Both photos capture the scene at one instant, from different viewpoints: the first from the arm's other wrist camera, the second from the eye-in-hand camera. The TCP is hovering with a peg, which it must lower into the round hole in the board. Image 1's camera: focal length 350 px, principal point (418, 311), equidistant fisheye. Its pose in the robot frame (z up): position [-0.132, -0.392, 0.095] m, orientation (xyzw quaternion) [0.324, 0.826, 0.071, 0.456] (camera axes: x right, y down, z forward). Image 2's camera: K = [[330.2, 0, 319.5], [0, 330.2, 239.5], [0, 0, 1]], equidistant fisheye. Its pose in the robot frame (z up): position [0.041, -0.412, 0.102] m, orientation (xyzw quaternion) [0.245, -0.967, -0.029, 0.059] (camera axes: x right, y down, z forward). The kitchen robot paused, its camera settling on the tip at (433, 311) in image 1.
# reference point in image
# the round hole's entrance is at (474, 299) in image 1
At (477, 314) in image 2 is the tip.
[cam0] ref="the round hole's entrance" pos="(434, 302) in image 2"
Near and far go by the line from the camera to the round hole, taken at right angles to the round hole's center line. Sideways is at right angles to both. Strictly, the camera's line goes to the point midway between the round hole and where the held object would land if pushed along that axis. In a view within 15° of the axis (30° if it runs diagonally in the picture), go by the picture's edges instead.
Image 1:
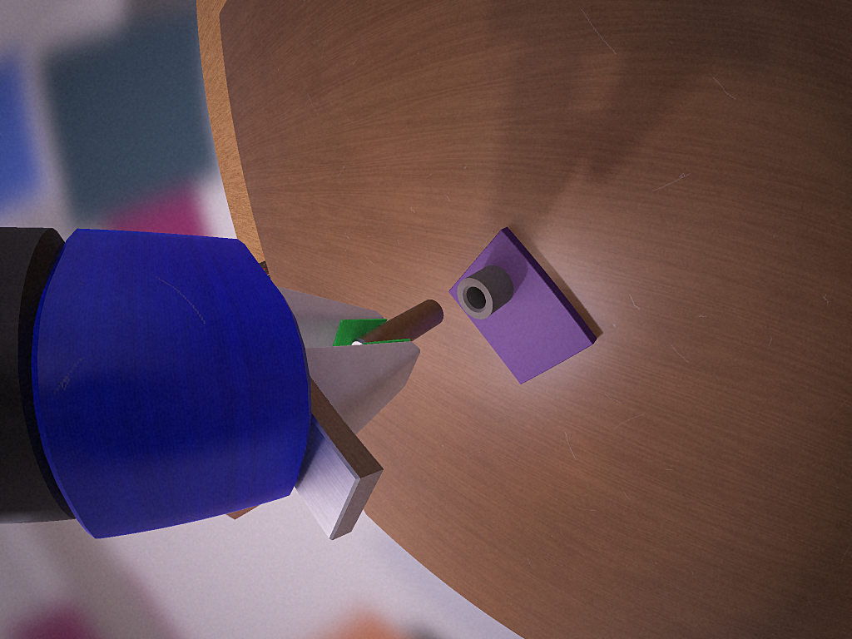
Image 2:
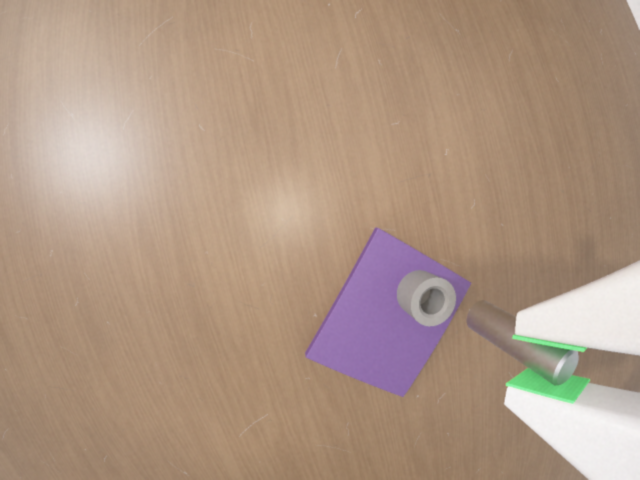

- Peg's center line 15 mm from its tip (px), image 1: (409, 326)
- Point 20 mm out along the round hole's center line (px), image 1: (443, 318)
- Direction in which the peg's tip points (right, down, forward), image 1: [0.62, -0.34, 0.71]
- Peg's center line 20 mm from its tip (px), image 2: (519, 339)
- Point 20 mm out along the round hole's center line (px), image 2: (458, 317)
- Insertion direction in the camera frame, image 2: [-0.10, -0.09, 0.99]
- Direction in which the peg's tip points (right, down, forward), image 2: [-0.24, -0.19, 0.95]
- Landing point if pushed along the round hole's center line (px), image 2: (445, 296)
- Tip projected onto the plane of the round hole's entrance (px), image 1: (472, 288)

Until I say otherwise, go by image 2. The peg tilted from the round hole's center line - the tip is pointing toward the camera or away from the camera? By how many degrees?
10° toward

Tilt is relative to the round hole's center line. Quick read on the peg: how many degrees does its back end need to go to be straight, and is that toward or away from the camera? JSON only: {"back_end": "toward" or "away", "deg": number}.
{"back_end": "toward", "deg": 10}

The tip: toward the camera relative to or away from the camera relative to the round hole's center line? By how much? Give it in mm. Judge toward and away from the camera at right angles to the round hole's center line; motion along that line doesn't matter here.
3.0 mm away
